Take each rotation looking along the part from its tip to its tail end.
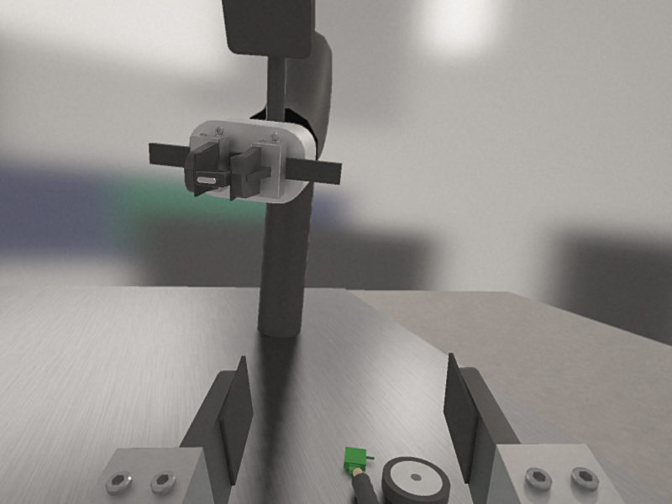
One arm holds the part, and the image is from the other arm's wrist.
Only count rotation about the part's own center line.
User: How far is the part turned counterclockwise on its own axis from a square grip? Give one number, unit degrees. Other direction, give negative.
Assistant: 0

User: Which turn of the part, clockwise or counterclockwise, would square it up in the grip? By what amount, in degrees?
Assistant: 0°
